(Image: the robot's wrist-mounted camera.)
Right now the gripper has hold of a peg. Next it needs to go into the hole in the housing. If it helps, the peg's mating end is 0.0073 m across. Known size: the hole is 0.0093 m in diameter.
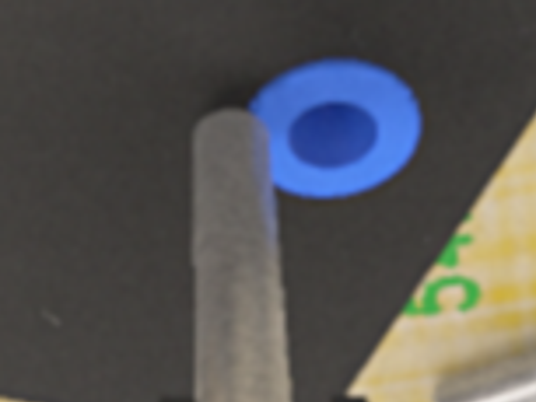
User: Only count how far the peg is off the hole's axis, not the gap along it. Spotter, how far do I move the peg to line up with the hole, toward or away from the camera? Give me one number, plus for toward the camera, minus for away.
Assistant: -4.0 mm
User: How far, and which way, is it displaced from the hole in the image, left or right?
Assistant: 9.8 mm left
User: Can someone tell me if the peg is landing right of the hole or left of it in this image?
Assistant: It's landing left of it.
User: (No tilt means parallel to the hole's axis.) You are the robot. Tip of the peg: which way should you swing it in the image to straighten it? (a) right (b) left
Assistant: b
